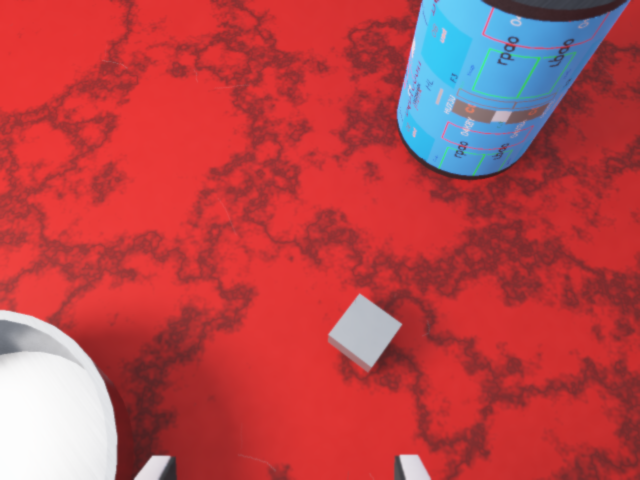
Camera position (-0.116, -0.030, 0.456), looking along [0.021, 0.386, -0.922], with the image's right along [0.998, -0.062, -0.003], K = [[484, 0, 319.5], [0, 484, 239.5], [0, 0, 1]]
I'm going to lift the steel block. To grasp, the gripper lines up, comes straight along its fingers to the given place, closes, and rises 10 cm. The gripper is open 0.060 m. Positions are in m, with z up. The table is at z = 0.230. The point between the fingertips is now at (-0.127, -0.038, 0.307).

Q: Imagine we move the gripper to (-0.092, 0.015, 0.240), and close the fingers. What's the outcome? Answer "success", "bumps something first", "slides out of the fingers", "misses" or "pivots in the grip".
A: success

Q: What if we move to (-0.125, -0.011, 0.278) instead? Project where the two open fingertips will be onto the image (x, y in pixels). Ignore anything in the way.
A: (209, 387) and (378, 387)

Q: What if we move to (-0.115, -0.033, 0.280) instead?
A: (236, 453) and (416, 453)

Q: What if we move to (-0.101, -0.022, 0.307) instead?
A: (270, 410) and (477, 409)

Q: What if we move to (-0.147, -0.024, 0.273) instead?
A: (147, 431) and (317, 430)
